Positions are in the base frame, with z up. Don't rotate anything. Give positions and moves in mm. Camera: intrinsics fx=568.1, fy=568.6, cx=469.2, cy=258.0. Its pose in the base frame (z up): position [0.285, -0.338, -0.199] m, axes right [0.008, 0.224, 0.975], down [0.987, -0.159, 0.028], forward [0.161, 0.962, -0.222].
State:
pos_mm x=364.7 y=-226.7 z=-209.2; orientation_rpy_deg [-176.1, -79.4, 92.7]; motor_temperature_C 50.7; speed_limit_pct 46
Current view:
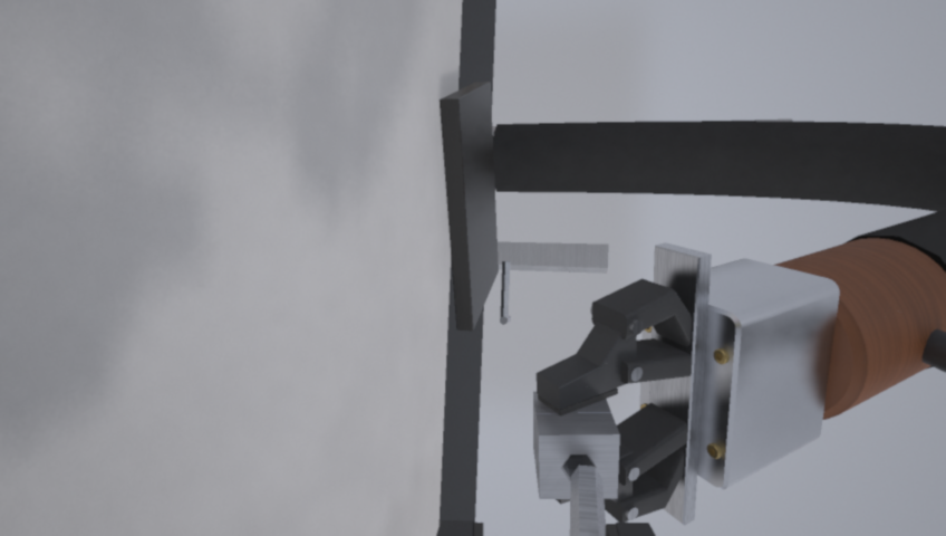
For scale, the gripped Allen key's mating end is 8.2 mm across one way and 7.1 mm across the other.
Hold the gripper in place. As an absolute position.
x=364.7 y=-226.7 z=-209.2
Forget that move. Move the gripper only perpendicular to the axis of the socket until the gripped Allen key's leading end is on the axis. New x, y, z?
x=364.8 y=-227.0 z=-210.6
